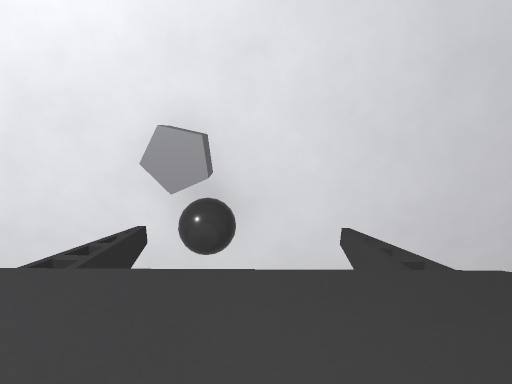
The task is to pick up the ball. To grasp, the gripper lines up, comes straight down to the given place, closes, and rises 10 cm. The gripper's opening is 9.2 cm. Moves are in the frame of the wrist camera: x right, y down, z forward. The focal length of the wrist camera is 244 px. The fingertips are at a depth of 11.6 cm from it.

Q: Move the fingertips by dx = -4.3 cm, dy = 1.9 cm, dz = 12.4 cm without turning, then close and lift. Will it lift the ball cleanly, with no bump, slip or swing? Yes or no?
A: Yes
